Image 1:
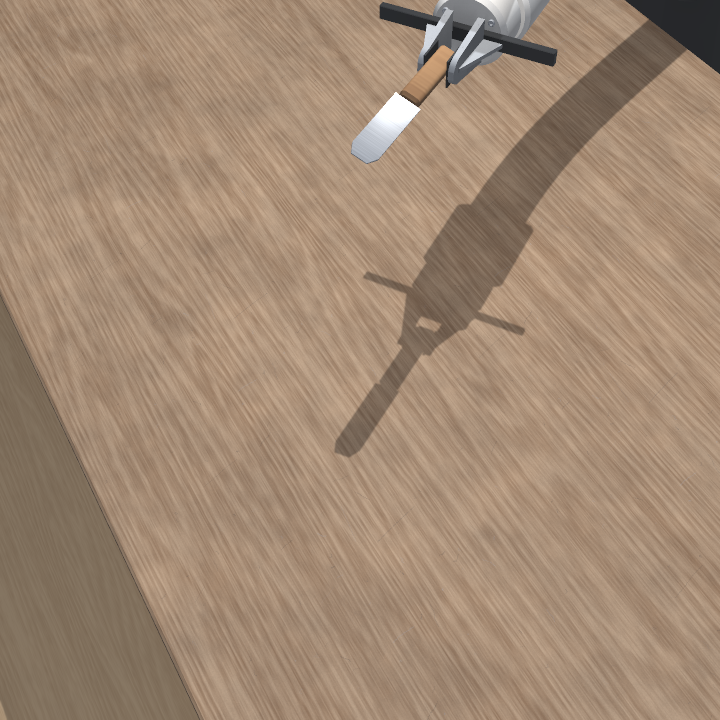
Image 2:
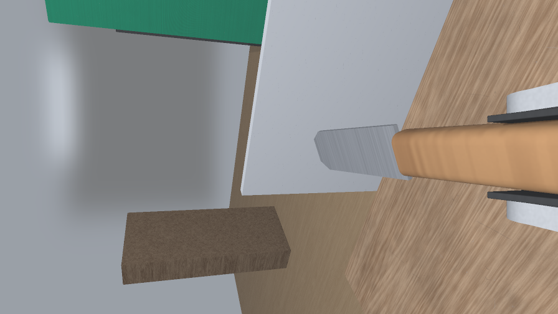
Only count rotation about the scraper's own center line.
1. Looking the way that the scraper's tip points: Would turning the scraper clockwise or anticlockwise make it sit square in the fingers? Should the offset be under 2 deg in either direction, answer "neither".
clockwise

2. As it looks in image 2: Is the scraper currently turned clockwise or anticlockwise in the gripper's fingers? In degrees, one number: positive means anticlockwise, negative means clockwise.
20

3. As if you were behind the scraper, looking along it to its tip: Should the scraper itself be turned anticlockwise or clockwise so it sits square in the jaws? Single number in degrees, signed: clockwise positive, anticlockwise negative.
20

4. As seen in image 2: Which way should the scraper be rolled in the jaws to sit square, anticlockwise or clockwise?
clockwise
